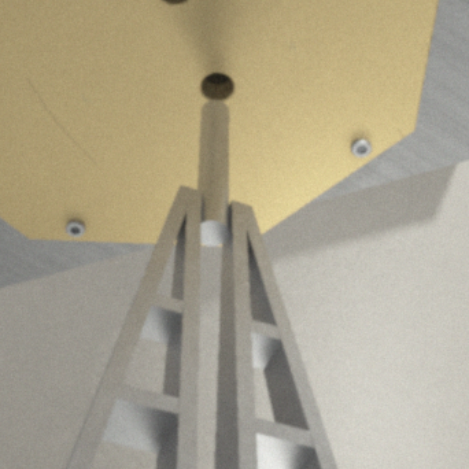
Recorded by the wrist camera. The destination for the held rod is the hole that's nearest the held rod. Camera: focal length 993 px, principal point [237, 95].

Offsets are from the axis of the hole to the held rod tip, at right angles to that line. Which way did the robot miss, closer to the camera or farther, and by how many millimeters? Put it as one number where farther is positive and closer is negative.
+0.8 mm
